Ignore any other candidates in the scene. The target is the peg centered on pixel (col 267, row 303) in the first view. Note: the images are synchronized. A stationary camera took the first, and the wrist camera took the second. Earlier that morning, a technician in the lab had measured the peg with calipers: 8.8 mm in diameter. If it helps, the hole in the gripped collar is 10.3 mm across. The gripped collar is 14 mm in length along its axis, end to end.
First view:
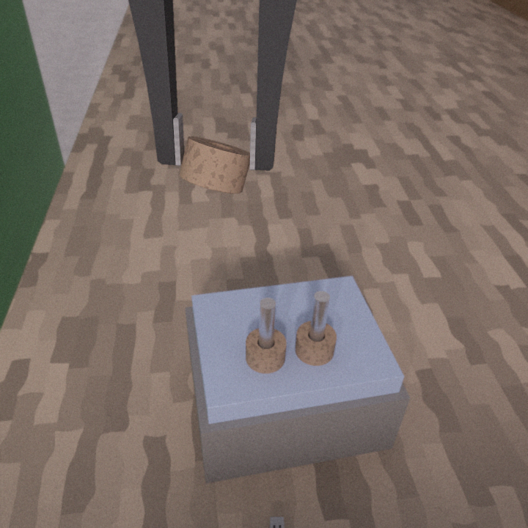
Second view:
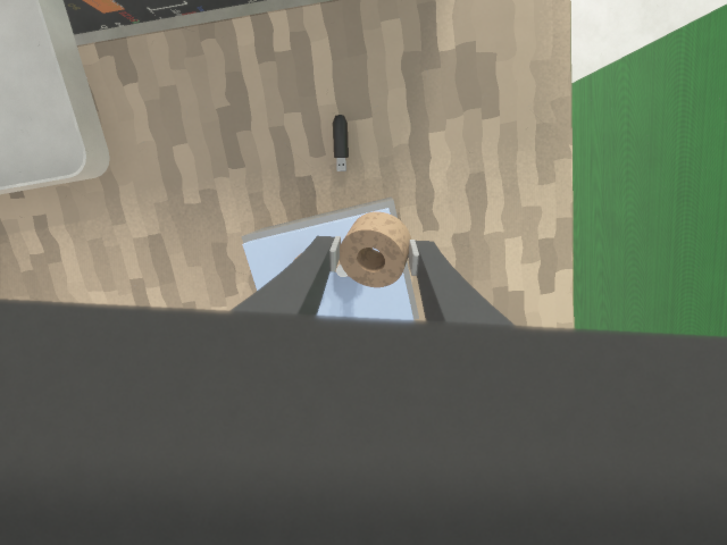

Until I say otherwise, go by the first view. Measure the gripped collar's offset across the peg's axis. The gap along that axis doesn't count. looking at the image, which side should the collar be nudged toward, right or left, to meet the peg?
right

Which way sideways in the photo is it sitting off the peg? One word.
left

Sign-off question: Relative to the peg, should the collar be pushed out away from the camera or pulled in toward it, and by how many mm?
Out away from the camera, 33.2 mm

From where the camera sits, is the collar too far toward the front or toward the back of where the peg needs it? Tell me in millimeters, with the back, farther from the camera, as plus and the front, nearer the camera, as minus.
-33.2 mm

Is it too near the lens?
Yes

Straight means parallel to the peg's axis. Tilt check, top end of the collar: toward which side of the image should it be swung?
Left

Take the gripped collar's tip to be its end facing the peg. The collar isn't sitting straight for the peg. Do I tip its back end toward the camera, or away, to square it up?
Toward

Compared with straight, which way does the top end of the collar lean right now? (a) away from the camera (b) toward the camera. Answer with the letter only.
a
